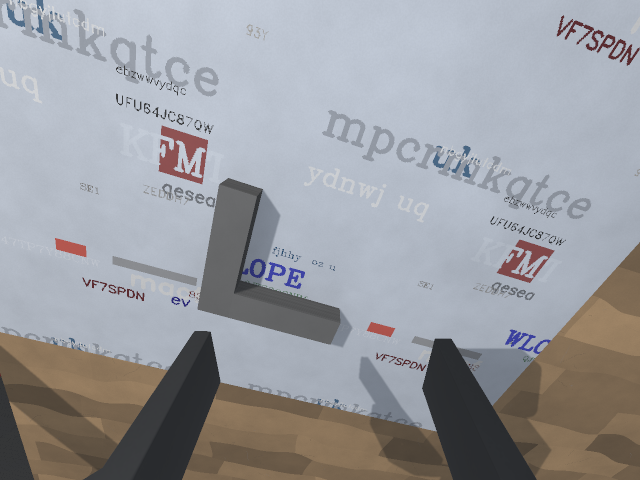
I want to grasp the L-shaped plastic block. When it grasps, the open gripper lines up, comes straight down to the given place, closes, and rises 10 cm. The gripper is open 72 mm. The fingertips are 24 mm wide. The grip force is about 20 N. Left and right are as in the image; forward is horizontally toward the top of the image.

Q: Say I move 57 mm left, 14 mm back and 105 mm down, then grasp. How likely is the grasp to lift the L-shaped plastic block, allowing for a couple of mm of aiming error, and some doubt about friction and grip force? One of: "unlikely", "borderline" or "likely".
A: likely

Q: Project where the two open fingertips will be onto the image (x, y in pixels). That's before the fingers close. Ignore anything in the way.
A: (192, 250) and (294, 253)
